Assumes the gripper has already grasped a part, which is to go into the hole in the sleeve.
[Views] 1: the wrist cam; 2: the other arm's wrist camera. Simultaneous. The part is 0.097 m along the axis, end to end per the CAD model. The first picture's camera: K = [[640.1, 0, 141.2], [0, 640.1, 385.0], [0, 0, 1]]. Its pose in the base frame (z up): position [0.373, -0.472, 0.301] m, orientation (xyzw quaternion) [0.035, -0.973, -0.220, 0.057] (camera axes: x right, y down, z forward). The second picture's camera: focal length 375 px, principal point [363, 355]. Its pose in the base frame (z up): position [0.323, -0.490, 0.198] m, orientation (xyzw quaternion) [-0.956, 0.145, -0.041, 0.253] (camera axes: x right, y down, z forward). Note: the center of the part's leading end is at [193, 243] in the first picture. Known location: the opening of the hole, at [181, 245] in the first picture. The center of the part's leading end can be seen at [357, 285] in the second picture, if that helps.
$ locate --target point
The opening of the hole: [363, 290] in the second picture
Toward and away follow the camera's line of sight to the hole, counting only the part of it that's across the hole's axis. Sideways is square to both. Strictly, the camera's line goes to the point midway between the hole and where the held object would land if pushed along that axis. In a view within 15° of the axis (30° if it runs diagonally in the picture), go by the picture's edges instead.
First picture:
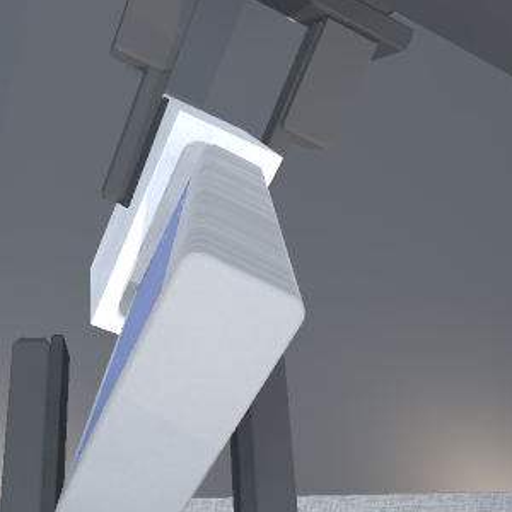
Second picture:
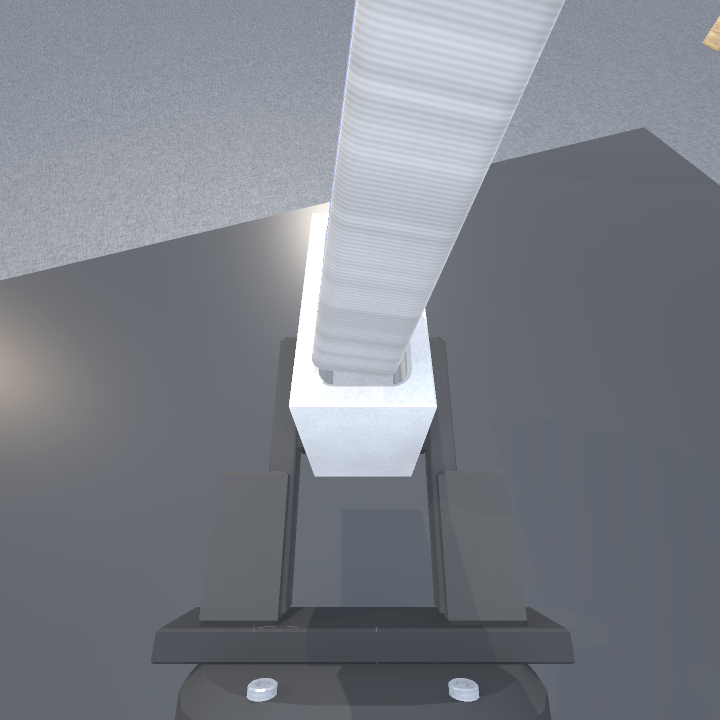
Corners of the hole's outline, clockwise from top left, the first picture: [190, 140], [255, 169], [174, 336], [114, 315]
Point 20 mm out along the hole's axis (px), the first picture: [191, 269]
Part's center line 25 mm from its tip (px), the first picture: [188, 271]
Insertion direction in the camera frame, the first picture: [-0.07, -0.49, 0.87]
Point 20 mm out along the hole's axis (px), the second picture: [363, 222]
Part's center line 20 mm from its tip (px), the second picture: [374, 208]
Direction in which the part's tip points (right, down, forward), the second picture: [-0.18, 0.58, 0.79]
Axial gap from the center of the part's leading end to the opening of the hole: 5 mm
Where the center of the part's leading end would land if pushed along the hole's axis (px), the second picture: [357, 300]
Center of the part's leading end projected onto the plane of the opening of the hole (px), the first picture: [190, 237]
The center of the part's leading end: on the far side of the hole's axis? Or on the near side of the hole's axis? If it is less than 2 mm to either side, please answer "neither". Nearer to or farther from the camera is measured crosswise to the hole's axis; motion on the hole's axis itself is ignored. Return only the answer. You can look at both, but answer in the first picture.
neither
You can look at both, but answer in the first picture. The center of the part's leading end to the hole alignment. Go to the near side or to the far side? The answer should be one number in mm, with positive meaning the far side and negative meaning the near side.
1
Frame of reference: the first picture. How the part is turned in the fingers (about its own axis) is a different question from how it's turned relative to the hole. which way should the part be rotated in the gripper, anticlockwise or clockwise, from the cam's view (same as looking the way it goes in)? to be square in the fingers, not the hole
anticlockwise
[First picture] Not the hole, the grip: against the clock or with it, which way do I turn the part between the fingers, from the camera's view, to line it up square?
against
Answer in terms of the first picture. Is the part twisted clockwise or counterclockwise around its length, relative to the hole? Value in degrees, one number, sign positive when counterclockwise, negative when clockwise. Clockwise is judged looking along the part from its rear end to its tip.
-1
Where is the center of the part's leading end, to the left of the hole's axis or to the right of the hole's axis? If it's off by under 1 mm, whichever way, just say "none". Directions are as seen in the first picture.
Right
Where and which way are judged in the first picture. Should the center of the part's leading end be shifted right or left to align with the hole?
Left
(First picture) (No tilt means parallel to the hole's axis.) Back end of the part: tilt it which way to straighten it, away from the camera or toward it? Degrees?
Away from the camera, 6°
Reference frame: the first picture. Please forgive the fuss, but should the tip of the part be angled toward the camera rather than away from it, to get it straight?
Yes
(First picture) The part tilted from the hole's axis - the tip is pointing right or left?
Right
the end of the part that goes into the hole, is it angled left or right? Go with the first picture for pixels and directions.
right
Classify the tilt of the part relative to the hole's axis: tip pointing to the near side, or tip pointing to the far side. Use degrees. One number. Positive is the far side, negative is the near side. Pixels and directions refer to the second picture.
-3
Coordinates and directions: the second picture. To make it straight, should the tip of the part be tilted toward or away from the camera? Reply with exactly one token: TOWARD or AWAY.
AWAY
